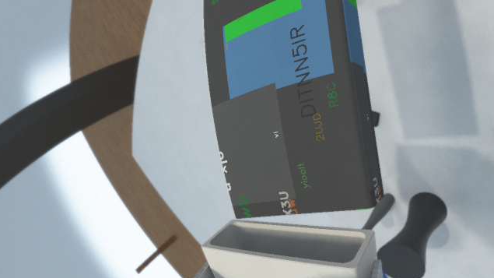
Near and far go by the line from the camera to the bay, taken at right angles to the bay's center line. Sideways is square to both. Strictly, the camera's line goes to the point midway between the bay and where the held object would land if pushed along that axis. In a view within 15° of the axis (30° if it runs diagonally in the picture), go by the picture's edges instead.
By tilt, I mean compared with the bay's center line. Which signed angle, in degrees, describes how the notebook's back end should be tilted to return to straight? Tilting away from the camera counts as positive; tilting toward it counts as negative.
-11°

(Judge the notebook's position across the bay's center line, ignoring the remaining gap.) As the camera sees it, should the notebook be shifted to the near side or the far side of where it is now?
the near side

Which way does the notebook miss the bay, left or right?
right

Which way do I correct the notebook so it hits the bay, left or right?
left
